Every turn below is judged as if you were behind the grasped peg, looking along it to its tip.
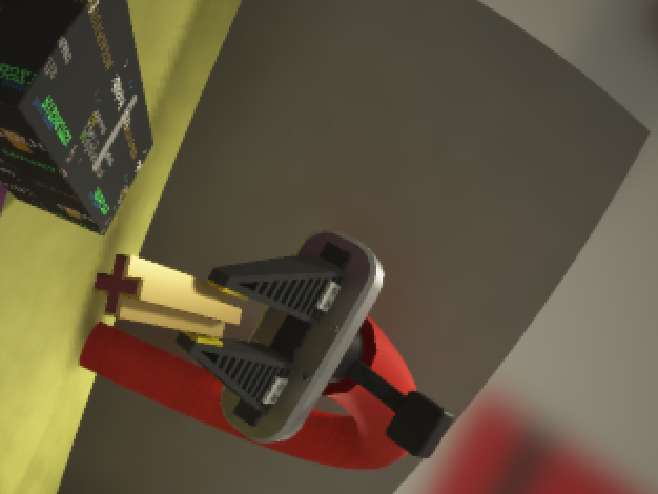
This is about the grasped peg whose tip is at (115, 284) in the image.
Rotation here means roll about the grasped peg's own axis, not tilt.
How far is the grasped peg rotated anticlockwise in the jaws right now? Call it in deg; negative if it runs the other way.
-19
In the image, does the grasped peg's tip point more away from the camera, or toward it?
Toward
